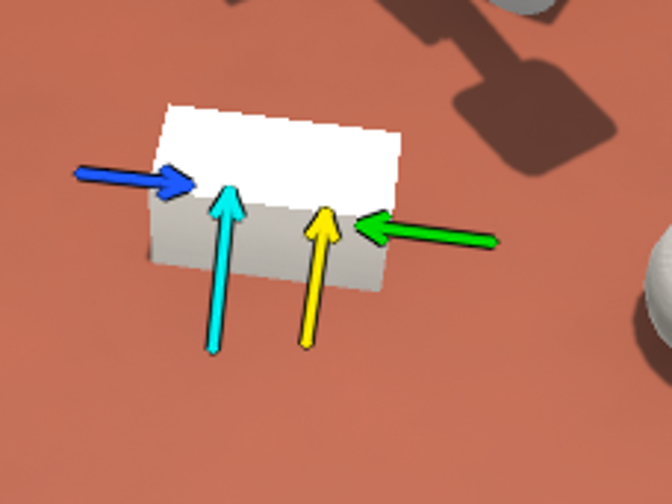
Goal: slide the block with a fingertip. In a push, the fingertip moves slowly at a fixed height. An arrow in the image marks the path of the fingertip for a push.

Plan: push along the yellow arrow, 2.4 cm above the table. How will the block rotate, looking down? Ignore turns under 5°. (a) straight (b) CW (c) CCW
c
